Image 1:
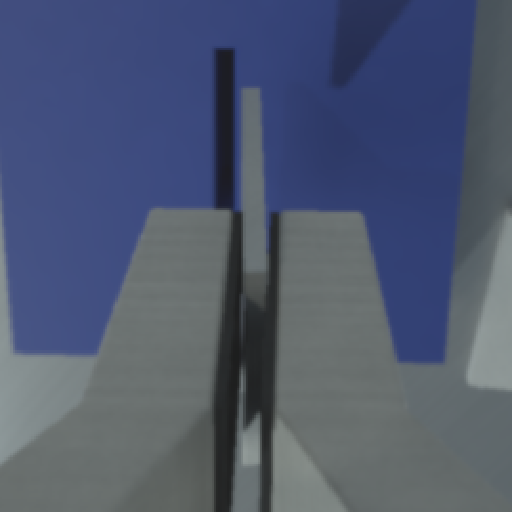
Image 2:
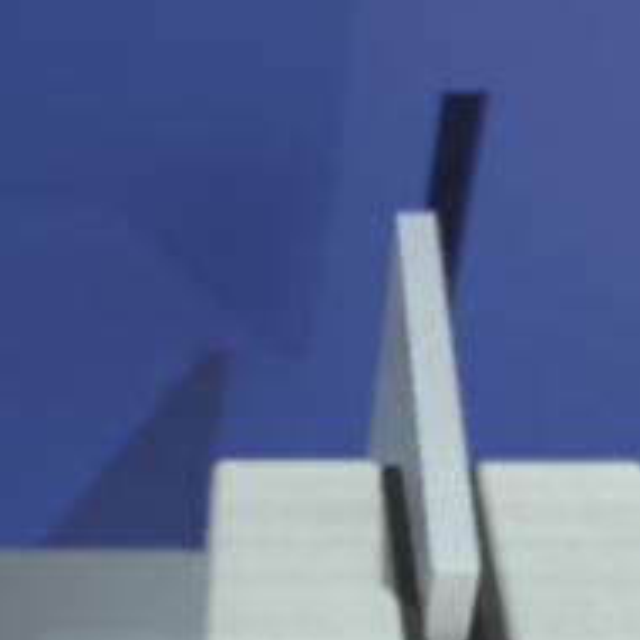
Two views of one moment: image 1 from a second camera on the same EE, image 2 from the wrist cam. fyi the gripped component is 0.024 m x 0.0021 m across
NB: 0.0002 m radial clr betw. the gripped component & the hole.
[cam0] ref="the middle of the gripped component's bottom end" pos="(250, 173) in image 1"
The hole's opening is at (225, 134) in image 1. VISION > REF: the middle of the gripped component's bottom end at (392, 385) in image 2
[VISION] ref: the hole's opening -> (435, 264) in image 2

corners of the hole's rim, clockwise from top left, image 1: (215, 49), (235, 50), (234, 215), (215, 214)
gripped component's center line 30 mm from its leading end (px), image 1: (254, 357)
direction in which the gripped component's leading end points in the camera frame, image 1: [-0.05, -0.41, 0.91]
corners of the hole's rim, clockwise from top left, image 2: (442, 96), (483, 96), (430, 407), (395, 407)
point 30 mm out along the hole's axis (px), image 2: (496, 581)
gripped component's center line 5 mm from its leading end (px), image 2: (396, 432)
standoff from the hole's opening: 11.5 mm
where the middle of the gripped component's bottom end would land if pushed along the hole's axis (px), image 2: (376, 278)
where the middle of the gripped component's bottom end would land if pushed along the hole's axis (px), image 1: (254, 127)
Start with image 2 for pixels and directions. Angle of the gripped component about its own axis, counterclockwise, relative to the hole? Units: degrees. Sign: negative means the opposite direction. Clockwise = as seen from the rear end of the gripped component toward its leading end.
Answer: 0
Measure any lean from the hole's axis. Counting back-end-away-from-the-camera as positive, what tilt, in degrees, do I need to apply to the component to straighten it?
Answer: 5 degrees
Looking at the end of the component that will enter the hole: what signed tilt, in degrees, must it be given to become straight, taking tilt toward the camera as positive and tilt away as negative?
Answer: 5°
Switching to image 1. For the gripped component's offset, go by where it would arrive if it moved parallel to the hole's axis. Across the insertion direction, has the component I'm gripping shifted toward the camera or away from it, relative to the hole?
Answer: It has shifted toward the camera.
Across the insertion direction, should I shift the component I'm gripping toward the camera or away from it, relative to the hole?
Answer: I should shift it away from the camera.
